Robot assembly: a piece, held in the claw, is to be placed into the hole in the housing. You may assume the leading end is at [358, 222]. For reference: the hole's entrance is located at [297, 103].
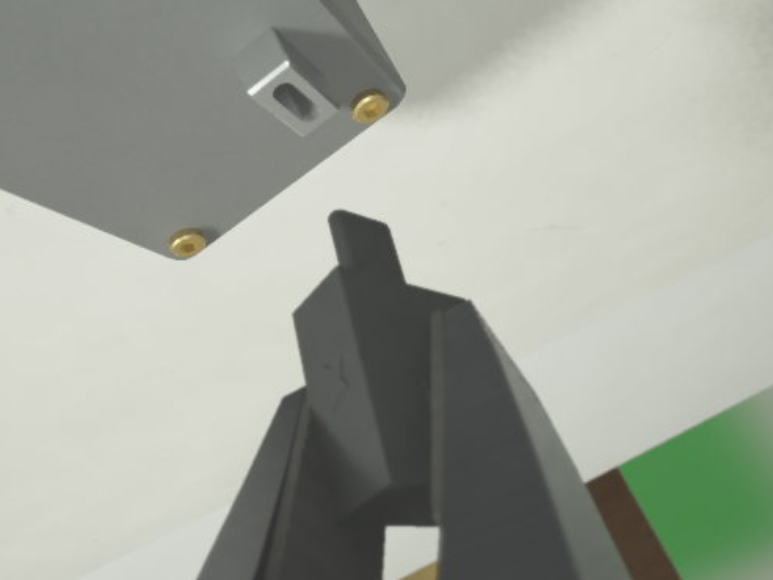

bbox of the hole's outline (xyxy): [272, 83, 320, 122]
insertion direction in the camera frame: [-0.40, -0.81, 0.42]
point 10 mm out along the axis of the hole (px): [326, 164]
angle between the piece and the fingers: 29°
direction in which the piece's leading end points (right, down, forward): [-0.24, -0.80, 0.55]
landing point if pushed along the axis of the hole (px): [294, 90]
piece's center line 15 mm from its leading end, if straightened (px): [416, 339]
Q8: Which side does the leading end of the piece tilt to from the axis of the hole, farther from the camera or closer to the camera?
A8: farther
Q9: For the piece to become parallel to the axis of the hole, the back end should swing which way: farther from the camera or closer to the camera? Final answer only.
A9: farther
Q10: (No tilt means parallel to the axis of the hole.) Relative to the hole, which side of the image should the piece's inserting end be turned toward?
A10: Left
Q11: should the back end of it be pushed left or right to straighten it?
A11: right
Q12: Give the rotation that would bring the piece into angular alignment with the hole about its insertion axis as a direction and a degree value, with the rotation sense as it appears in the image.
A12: clockwise 22 deg
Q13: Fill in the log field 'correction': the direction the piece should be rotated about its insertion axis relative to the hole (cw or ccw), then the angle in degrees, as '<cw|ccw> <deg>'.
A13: cw 22
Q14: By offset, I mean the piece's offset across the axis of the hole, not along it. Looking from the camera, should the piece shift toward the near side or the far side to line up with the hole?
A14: Far side
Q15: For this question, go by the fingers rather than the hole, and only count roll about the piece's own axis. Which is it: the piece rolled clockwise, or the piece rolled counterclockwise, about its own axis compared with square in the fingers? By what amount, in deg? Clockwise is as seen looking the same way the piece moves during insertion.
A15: 22° counterclockwise
